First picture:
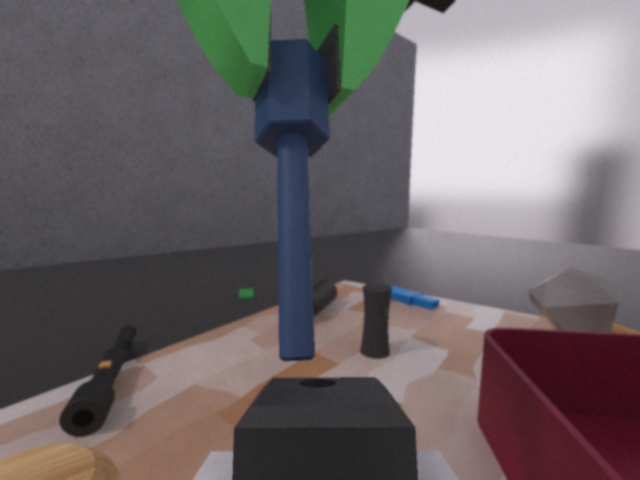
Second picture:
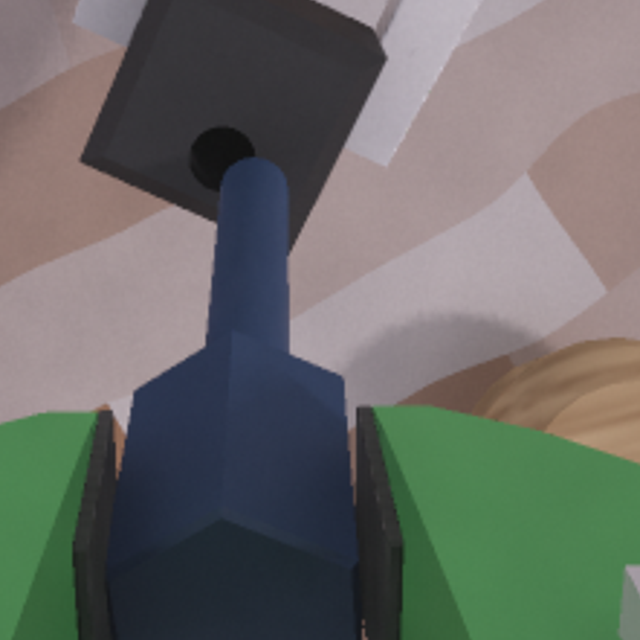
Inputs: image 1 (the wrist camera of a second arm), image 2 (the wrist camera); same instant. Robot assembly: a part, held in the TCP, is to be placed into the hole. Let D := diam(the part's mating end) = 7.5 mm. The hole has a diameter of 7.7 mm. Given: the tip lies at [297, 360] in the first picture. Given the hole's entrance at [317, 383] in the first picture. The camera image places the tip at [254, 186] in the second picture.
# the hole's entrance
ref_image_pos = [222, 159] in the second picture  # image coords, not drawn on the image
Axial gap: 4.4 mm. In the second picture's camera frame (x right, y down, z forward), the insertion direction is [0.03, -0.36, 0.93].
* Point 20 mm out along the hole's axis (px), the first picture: [316, 283]
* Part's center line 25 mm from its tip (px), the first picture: [294, 243]
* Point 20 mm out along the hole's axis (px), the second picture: [217, 209]
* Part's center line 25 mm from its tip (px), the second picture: [250, 285]
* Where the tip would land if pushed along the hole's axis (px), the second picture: [254, 176]
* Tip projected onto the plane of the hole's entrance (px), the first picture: [297, 382]
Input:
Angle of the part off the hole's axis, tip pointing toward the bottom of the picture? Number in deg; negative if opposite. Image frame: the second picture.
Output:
-6.7
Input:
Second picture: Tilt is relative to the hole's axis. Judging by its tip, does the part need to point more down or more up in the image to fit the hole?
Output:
down
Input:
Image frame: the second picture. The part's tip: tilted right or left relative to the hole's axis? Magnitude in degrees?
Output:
0.8° right
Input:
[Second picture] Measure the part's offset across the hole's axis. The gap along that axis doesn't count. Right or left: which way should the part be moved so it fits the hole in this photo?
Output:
left
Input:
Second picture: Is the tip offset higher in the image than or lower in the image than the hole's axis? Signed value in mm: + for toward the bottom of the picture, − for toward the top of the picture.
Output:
+1.9
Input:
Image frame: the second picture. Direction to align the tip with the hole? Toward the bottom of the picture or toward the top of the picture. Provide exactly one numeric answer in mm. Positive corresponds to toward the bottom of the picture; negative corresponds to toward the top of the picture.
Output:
-1.9
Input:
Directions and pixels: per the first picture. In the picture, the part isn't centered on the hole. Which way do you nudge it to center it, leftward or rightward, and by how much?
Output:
Rightward, 4.1 mm
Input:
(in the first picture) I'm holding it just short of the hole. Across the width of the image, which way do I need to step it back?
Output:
To the right.
